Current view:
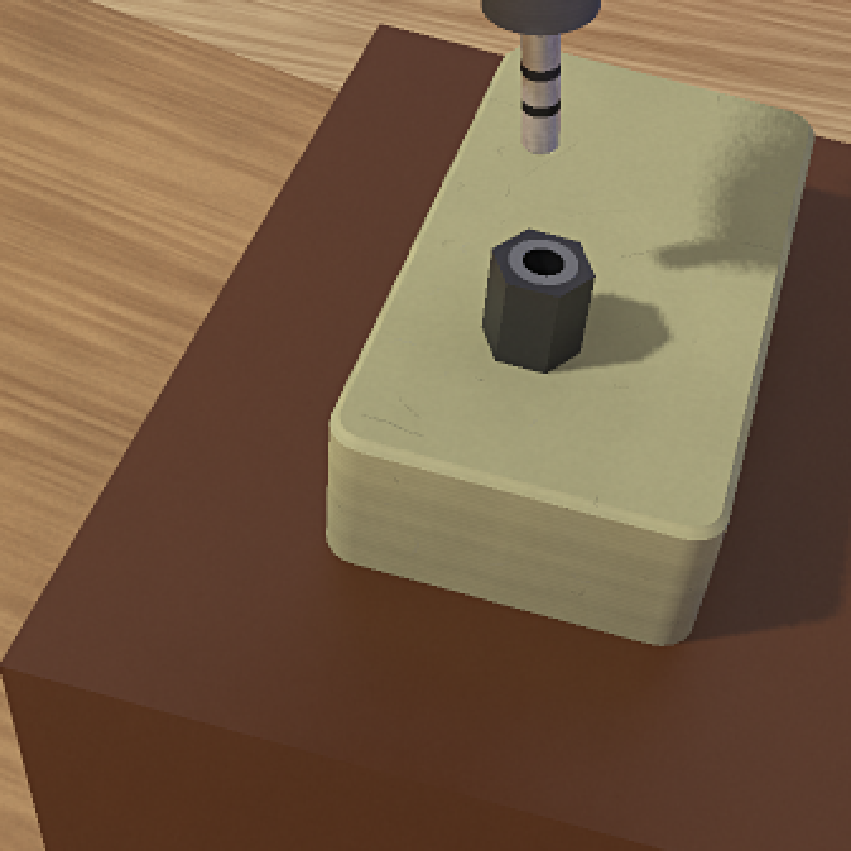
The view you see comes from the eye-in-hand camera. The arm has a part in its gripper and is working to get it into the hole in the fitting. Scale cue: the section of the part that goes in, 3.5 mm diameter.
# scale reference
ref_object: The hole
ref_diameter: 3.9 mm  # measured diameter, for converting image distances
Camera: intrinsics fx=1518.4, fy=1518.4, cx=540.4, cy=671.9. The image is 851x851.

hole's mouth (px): (543, 262)
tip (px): (540, 147)
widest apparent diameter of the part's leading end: 26 px
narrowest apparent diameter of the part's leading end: 16 px
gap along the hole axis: 6.0 mm
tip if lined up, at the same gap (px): (552, 208)
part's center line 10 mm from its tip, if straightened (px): (555, 47)
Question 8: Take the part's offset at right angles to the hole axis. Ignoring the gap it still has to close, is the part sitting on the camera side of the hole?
No
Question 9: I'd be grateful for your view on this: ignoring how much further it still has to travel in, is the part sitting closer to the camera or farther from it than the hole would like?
farther
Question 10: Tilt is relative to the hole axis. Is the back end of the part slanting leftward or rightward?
It slants leftward.
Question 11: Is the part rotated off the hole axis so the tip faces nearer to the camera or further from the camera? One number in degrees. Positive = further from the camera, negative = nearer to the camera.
1
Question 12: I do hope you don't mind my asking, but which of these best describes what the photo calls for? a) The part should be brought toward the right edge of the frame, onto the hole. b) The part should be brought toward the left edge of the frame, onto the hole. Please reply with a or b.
a
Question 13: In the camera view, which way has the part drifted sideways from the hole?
To the left
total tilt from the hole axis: 8°
